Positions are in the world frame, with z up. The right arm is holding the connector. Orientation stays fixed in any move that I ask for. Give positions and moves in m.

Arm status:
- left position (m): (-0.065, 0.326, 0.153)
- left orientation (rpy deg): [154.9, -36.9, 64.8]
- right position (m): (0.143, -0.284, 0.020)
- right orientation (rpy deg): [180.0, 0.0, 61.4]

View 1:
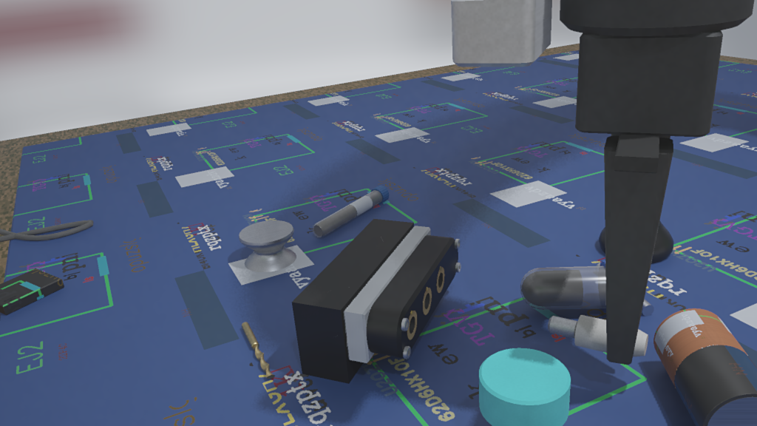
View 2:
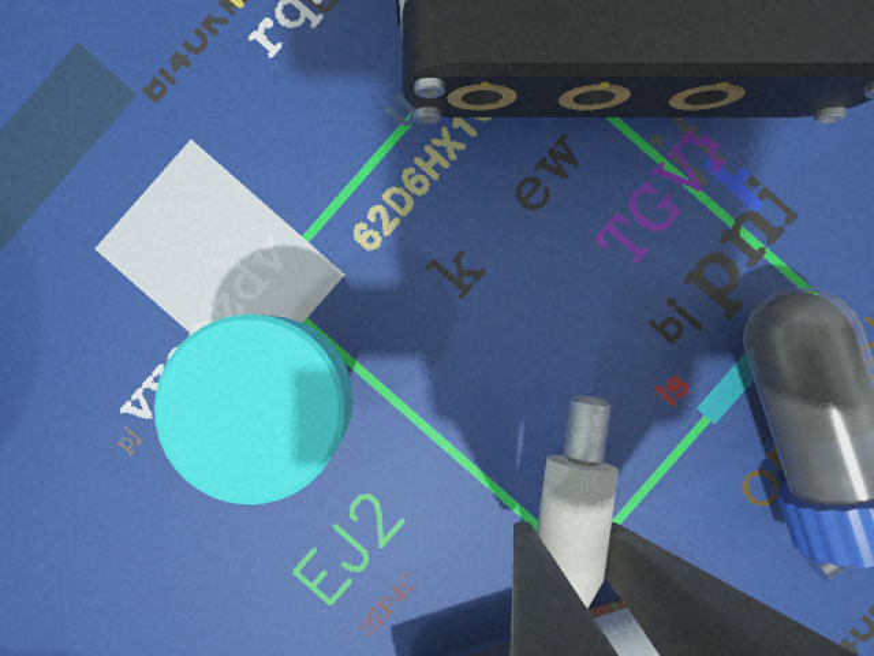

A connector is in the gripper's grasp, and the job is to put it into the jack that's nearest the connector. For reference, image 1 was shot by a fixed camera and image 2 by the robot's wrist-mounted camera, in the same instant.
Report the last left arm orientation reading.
[154.9, -36.9, 64.8]
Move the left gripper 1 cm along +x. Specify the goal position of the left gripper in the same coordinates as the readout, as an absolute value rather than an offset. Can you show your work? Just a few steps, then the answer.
Now at (-0.065, 0.326, 0.153)
Move by (0.010, 0.000, 0.000)
x: -0.065 + 0.010 = -0.055
y: 0.326 + 0.000 = 0.326
z: 0.153 + 0.000 = 0.153
Final answer: (-0.055, 0.326, 0.153)
